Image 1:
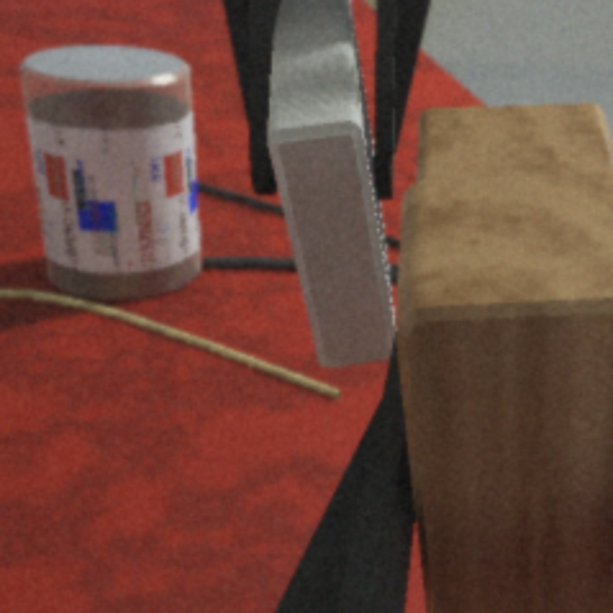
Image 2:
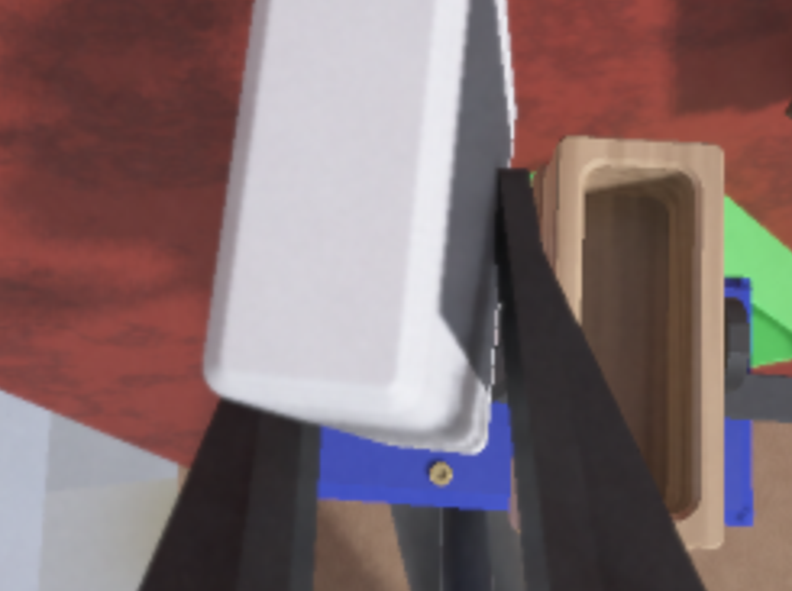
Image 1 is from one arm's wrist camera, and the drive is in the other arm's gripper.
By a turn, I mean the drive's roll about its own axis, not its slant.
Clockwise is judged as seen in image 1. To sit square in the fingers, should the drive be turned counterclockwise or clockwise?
clockwise
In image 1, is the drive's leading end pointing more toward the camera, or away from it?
toward
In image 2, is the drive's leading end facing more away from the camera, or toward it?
away
